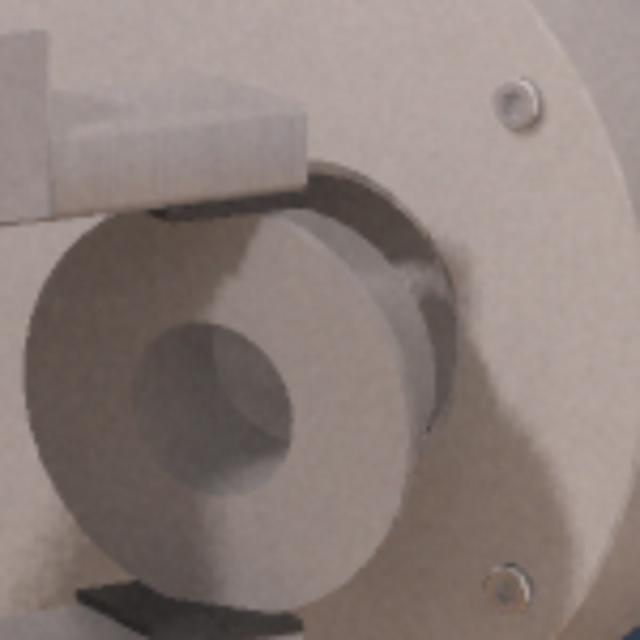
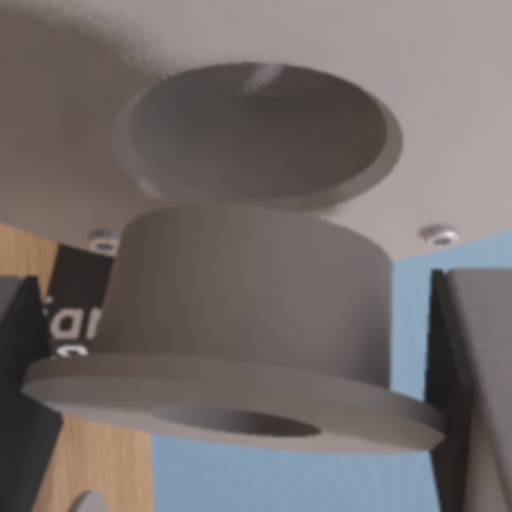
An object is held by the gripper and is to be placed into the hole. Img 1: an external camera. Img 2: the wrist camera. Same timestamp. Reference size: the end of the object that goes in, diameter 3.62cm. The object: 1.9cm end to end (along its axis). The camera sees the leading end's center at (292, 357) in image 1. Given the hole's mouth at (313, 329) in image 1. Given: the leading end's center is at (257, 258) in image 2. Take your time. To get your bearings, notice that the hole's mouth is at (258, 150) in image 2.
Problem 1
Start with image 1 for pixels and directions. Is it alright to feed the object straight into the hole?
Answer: No. Swing the object's tail end 7 degrees up in the image, pivoting on its leading end. Shift the object 2.2 mm up in the image and 4.9 mm away from the camera. Then guide it straight in.
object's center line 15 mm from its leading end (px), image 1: (229, 398)
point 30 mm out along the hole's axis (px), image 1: (171, 379)
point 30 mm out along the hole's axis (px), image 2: (249, 385)
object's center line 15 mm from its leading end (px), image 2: (240, 382)
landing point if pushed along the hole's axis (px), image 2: (260, 170)
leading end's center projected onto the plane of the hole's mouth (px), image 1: (352, 335)
